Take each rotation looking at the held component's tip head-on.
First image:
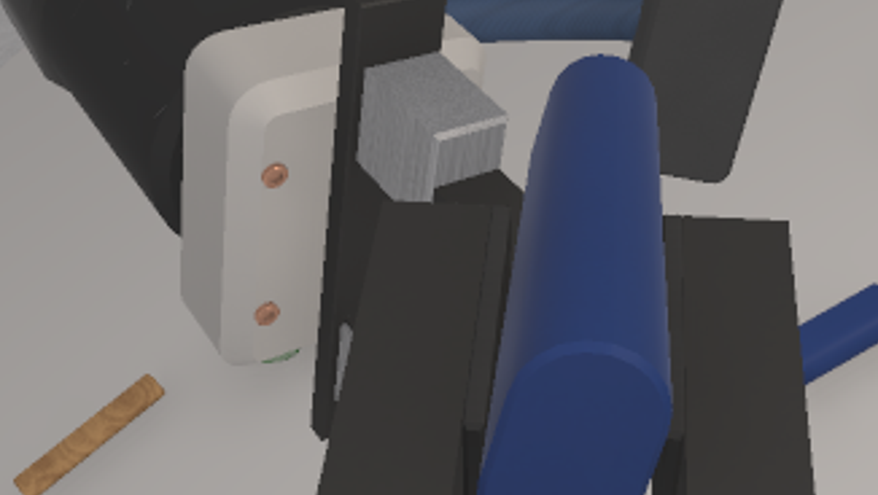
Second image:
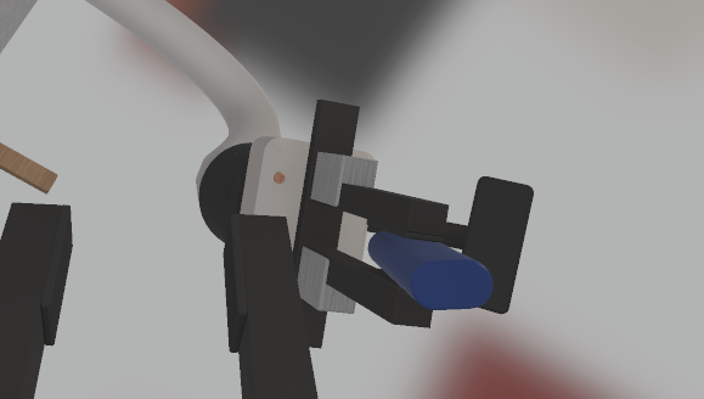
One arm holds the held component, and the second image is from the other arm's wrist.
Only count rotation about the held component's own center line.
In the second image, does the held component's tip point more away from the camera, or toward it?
toward
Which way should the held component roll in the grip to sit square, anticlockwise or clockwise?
clockwise
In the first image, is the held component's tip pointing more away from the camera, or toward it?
away
